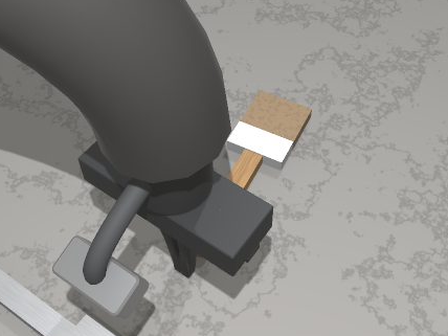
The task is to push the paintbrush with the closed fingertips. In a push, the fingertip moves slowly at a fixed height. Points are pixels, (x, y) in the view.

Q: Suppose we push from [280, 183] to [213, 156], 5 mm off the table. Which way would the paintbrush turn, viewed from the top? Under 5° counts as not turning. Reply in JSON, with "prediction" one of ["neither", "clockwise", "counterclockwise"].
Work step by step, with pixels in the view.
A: In the view, it goes mostly left.
The center of mass is at [254, 153].
The push's line passes below the center of mass.
Pushing left, below the center of mass, turns it clockwise.
Answer: {"prediction": "clockwise"}
